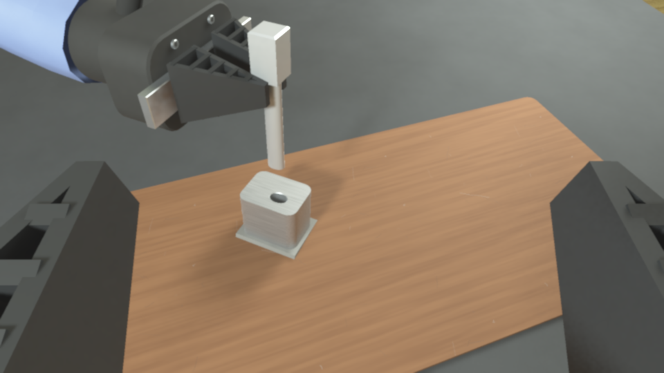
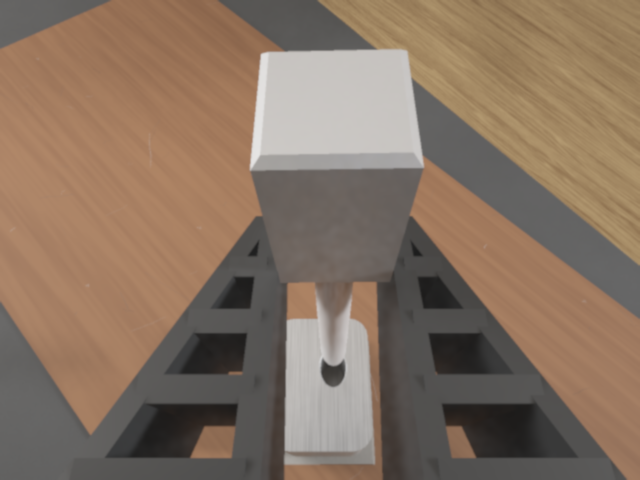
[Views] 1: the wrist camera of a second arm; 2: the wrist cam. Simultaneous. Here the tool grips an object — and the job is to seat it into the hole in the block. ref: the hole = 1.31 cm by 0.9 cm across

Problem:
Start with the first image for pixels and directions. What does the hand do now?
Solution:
It's lined up and straight, so guide it straight in.
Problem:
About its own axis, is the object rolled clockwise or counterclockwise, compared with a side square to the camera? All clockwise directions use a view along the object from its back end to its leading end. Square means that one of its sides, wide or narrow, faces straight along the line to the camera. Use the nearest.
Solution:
Clockwise
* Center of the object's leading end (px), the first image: [276, 165]
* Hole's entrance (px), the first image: [278, 197]
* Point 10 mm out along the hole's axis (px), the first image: [278, 187]
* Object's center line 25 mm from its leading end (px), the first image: [274, 135]
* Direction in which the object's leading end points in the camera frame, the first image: [-0.04, 0.73, 0.68]
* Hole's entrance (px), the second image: [333, 367]
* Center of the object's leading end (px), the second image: [333, 345]
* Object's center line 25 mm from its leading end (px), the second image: [333, 318]
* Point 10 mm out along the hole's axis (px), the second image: [333, 360]
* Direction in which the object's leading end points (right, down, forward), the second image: [0.03, 0.48, 0.88]
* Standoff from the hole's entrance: 29.3 mm
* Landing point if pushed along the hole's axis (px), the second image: [333, 368]
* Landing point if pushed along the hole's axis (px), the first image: [278, 197]
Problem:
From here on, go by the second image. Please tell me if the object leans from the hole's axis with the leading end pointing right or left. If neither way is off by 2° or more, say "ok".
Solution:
ok
